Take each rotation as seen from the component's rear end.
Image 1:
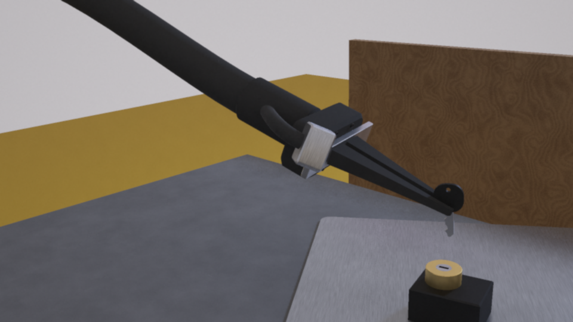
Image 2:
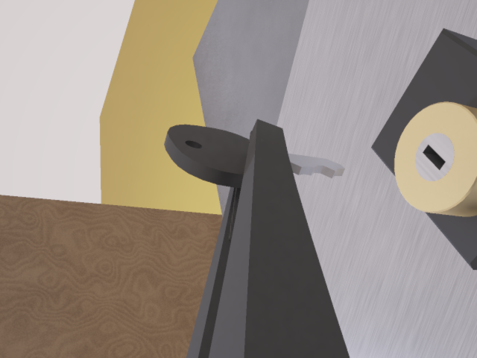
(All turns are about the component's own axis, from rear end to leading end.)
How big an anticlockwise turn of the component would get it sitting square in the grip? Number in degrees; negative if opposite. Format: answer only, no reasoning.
-9.9
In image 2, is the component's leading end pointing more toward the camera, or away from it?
away
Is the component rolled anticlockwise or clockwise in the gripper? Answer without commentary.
anticlockwise
